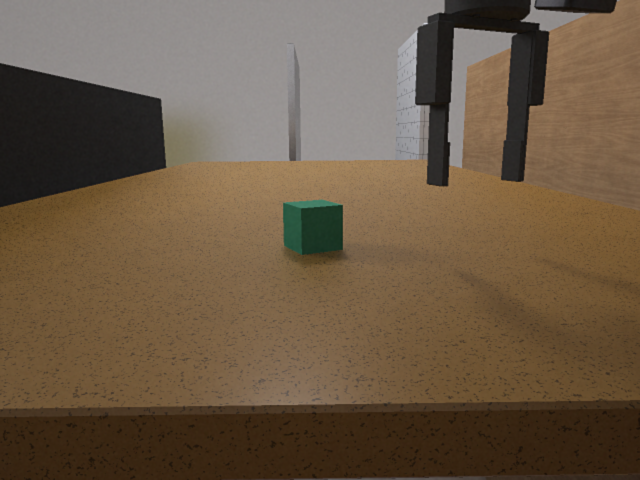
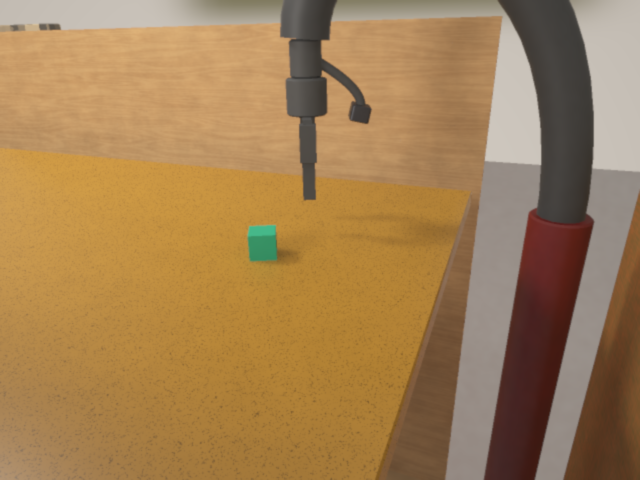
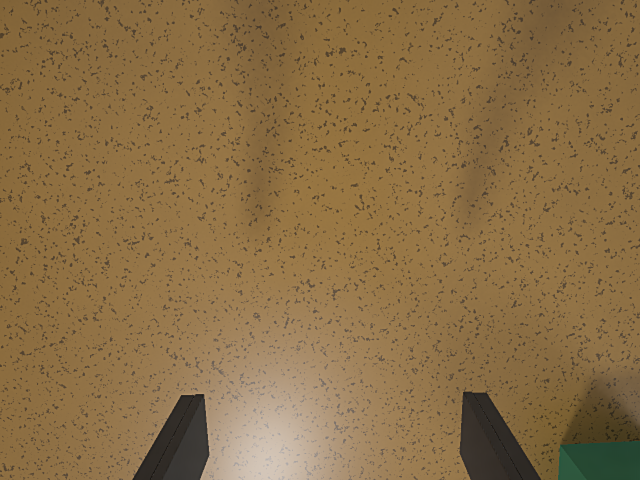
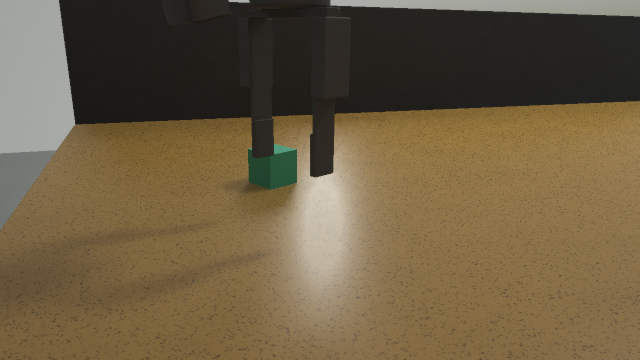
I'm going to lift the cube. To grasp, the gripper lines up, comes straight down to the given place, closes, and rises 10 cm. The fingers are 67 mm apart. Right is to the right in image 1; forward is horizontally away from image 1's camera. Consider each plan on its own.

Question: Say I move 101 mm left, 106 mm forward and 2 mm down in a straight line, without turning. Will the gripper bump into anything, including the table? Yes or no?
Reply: No

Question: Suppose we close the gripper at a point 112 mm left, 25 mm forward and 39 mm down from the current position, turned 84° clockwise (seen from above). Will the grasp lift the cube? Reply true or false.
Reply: true

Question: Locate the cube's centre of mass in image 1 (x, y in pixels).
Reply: (312, 225)

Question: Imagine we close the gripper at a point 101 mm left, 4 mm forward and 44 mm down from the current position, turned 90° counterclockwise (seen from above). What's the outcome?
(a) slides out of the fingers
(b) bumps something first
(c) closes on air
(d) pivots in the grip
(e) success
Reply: b

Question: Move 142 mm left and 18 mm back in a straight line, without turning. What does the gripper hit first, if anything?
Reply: Nothing

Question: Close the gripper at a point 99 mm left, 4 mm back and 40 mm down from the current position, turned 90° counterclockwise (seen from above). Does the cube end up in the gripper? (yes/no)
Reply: no
